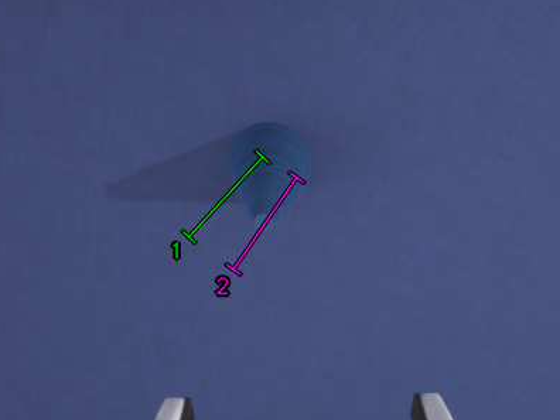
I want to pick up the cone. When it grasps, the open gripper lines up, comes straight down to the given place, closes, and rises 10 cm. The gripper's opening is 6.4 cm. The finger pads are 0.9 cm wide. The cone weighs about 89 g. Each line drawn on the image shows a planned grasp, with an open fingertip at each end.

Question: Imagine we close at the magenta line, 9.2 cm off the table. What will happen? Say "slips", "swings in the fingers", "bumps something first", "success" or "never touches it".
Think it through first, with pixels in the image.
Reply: Open fingertips: (233, 269) and (296, 177)
Way in: clear.
The fingers overlap it by 0.5 cm from their tips.
Width at the pads: 1.2 cm
Once gripped, the pads press on it about 15° from head-on.
Weight: about 89 g
Center of mass: (268, 179), 0.2 cm horizontally from the middle of where it's gripped
The pads can hold that.
Answer: success
